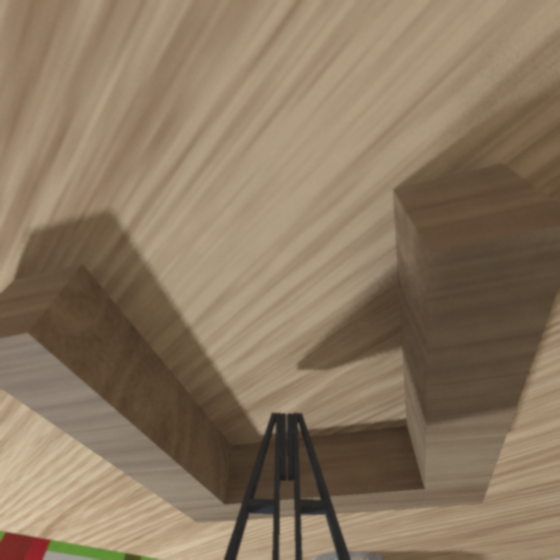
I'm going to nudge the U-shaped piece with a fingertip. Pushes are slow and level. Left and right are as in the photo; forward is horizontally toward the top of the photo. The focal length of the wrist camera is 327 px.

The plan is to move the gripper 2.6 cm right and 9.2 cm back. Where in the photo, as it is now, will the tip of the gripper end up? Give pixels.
[331, 498]

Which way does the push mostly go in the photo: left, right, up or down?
down

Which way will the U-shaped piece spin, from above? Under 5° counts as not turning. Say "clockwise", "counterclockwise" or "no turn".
no turn
